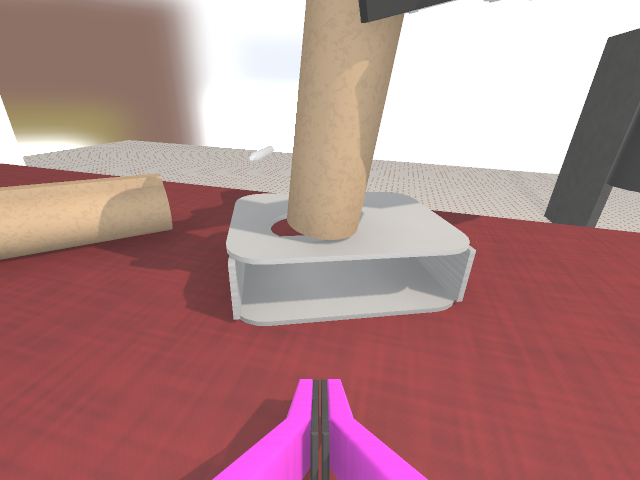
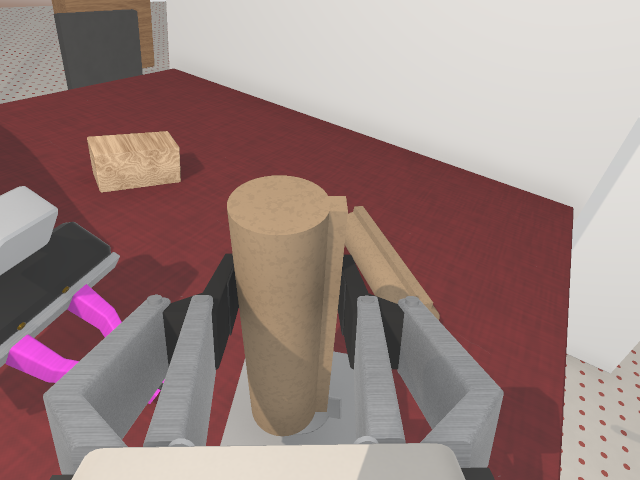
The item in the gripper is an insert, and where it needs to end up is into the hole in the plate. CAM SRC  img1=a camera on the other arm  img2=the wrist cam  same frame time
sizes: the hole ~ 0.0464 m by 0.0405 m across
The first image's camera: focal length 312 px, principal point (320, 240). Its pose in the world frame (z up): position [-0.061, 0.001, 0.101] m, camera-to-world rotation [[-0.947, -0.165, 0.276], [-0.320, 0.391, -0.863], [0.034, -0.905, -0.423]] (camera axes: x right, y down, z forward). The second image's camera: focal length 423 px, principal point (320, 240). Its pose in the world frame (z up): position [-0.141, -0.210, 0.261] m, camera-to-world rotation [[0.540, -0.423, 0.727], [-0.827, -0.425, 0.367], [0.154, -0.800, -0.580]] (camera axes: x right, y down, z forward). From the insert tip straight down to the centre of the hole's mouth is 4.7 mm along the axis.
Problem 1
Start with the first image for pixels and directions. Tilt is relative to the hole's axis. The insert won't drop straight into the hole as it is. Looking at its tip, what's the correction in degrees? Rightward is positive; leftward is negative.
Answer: +6°
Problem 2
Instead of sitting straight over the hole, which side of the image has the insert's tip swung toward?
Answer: Left
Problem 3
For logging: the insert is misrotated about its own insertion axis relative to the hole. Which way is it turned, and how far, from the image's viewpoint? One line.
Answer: counterclockwise 7 degrees
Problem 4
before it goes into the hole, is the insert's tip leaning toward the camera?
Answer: no
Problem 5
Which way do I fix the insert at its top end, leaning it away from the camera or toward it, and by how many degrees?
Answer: Away from the camera, 5°
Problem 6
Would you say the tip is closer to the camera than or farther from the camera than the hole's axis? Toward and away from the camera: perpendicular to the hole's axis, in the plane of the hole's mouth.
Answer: Closer
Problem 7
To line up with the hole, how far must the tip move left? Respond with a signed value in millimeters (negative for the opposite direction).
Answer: +7.9
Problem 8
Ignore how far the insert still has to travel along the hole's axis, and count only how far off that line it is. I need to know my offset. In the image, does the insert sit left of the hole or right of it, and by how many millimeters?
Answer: Right of it, 7.9 mm
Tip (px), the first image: (322, 221)
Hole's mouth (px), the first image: (307, 224)
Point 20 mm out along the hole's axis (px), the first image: (308, 189)
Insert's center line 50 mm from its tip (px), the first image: (337, 121)
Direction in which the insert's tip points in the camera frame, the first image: [-0.13, 0.86, 0.50]
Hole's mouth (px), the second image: (297, 400)
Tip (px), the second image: (284, 404)
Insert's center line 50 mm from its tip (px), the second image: (282, 352)
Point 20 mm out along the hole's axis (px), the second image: (301, 380)
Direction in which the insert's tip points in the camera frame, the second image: [-0.04, 0.76, 0.64]
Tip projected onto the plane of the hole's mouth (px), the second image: (283, 408)
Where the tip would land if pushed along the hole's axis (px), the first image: (322, 229)
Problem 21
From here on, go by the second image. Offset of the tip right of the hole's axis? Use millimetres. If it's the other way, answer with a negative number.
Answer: -7.2
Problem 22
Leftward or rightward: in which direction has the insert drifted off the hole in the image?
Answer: Leftward
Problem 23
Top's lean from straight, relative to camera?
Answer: 5° toward the camera.
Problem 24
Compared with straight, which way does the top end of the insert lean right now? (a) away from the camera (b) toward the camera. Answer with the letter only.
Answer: b
